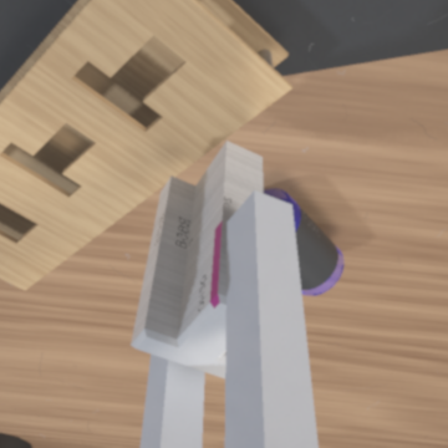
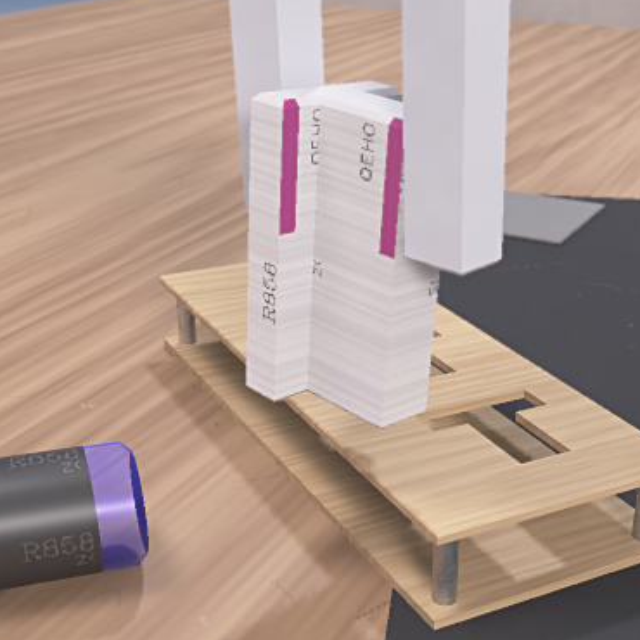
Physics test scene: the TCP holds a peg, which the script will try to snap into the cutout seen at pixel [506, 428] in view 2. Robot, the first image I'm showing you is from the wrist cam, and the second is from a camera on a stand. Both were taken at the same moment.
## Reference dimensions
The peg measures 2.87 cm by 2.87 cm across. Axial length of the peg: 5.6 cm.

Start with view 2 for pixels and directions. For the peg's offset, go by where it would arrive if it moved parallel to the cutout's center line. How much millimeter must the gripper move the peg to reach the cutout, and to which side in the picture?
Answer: 32.0 mm to the right

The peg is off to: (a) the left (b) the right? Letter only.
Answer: a

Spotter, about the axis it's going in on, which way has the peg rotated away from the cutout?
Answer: Counterclockwise

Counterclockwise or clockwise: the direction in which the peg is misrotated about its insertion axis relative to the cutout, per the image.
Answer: counterclockwise

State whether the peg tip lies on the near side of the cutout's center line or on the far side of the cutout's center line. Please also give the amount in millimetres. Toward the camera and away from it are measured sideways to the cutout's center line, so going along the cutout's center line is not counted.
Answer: Near side, 18.2 mm

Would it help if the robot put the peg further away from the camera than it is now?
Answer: Yes

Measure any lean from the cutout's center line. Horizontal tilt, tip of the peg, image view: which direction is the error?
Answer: Left

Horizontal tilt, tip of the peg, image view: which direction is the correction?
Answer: Right
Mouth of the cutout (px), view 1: [138, 78]
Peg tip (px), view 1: [221, 178]
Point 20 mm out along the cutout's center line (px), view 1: [128, 119]
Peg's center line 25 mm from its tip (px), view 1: [217, 237]
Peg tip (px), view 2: [350, 397]
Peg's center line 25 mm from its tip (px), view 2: [358, 275]
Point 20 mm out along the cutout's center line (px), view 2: [513, 341]
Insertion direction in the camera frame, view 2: [-0.02, 0.88, 0.48]
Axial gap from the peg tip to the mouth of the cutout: 14.6 mm
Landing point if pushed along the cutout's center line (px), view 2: [350, 463]
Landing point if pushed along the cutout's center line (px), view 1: [222, 147]

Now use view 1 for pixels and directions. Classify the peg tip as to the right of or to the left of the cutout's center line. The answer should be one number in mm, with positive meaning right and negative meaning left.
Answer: 29.0

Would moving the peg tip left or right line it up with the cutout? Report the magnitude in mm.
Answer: Left, 29.0 mm
